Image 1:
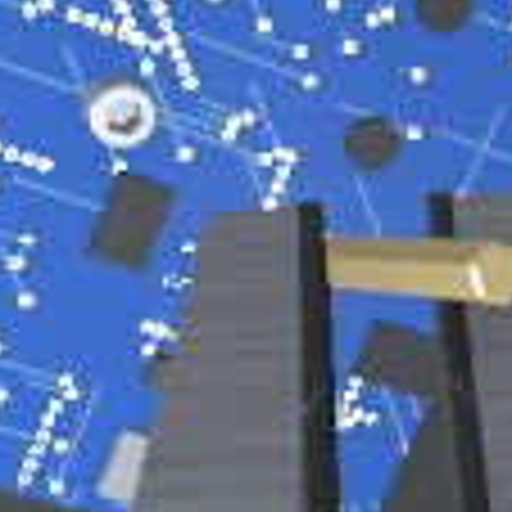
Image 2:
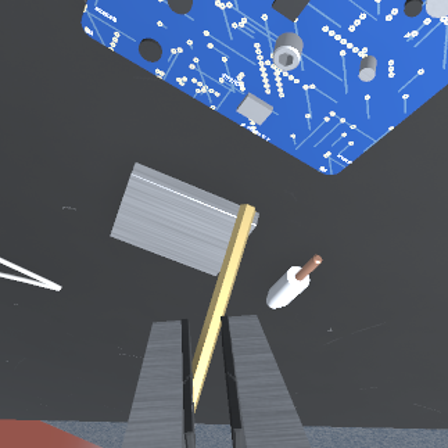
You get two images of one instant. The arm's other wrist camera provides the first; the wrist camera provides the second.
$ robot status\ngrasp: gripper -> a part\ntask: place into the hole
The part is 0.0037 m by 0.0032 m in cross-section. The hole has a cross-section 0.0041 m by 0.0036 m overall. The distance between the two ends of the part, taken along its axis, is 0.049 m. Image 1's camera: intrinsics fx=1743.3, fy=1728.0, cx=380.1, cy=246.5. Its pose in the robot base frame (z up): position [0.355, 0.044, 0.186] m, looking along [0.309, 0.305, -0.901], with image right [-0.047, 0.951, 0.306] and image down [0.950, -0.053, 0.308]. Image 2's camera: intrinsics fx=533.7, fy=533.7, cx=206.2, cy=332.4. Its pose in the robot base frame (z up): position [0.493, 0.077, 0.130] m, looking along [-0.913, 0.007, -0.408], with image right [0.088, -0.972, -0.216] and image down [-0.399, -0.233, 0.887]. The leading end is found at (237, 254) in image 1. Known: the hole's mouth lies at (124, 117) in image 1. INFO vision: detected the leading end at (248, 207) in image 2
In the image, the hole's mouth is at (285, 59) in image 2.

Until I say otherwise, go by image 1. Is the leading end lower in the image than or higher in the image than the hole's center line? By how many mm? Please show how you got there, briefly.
Leading end at (237, 254), hole at (124, 117)
Gap along the axis ≈ 46.9 mm
Pushed straight in, it lands at (132, 115)
Its miss has a component of 1.2 px up in the image
Scale that way ≈ 9.28 px/mm
Offset = 1.2 / 9.28 = 0.1 mm
Answer: higher, 0.1 mm

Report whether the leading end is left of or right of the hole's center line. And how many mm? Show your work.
Leading end at (237, 254), hole at (124, 117)
Gap along the axis ≈ 46.9 mm
Pushed straight in, it lands at (132, 115)
Its miss has a component of 7.7 px right
Scale that way ≈ 9.6 px/mm
Offset = 7.7 / 9.6 = 0.8 mm
Answer: right, 0.8 mm

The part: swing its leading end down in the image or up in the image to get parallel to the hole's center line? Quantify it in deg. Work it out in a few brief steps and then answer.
Leading end at (237, 254)
30 mm back along its center line: (372, 264)
If it were straight, that would be at (346, 399)
The difference has a component of 123.8 px up in the image
At about 14.44 px/mm, that's 123.8 / 14.44 = 8.6 mm
Its tail end leans asin(8.6 / 30) = 17° that way, so its leading end points down in the image
Answer: up, 17 degrees

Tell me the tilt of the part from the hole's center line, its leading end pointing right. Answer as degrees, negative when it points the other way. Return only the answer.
-4

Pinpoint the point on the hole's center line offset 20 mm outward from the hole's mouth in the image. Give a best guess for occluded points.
(162, 167)

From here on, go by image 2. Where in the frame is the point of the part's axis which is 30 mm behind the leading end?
(208, 339)

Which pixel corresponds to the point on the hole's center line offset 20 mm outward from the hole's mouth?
(272, 117)

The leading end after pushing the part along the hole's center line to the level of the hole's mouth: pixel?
(282, 59)

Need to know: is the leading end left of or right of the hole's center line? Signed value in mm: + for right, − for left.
-0.8
